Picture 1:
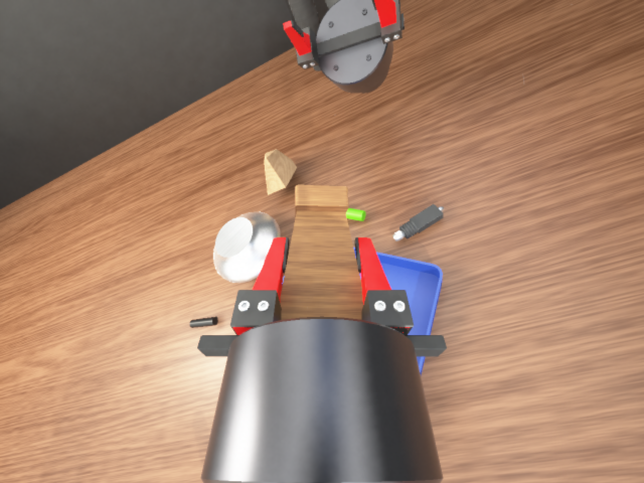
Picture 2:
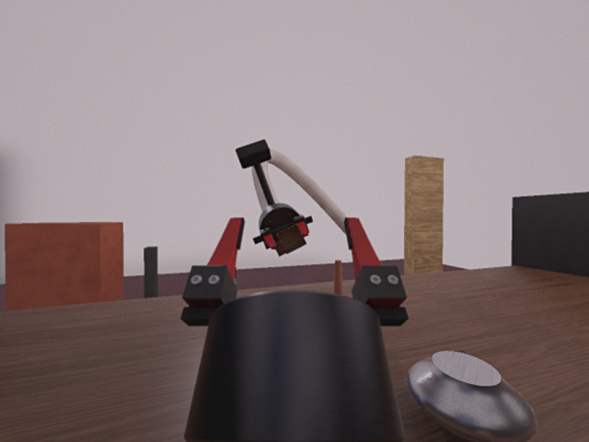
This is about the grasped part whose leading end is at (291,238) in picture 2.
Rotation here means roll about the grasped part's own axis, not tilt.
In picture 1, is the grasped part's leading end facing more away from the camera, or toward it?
Away
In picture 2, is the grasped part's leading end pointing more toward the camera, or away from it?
Toward
